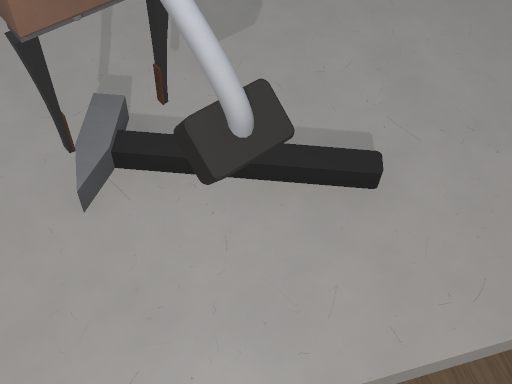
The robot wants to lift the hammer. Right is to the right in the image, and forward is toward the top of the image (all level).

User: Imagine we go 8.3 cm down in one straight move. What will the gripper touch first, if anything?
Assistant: The hammer
